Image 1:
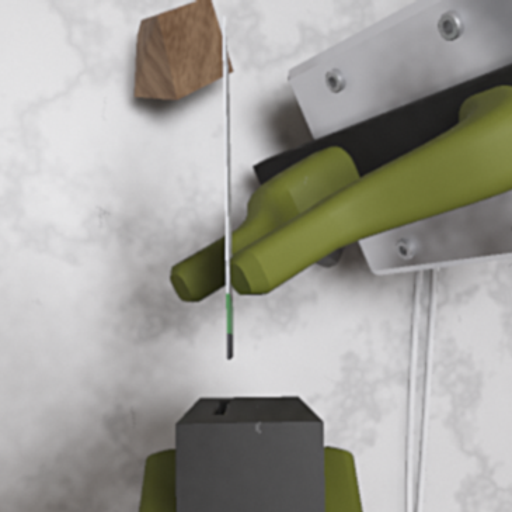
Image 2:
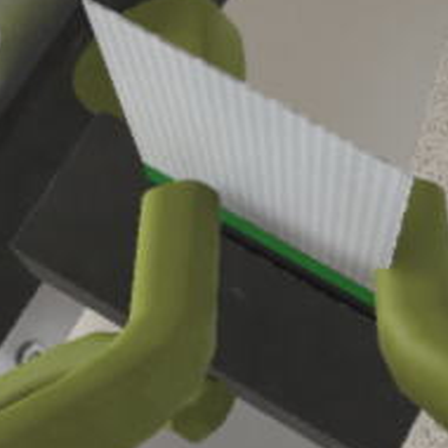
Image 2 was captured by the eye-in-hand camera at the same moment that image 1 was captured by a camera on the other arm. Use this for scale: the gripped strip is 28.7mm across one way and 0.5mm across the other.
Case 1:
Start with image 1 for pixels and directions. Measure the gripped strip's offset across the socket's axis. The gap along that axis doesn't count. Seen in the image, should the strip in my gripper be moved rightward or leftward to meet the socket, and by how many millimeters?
Leftward, 1.6 mm
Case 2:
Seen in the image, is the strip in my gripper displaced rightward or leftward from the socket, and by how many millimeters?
Rightward, 1.6 mm
